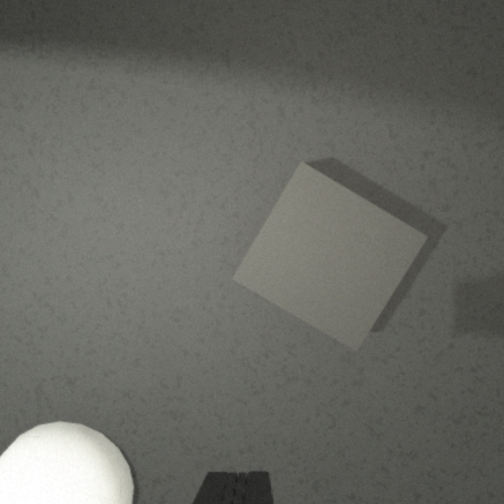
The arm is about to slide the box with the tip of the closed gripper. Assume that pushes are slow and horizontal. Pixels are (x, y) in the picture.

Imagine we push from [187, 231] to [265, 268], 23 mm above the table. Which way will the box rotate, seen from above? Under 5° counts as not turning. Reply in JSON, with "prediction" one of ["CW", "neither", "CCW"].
{"prediction": "CCW"}
